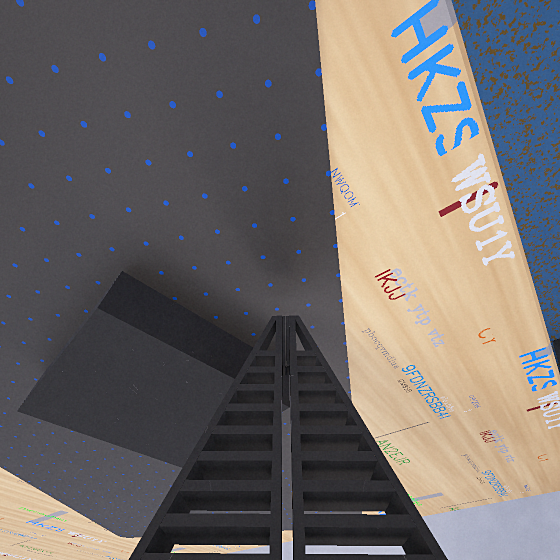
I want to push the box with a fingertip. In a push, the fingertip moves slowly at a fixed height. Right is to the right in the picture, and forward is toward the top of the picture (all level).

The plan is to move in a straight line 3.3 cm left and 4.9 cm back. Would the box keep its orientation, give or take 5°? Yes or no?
No

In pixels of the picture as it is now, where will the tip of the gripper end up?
(220, 388)

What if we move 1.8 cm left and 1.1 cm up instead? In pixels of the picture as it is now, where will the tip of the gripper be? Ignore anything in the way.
(239, 340)

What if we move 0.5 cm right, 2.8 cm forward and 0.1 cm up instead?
(300, 267)
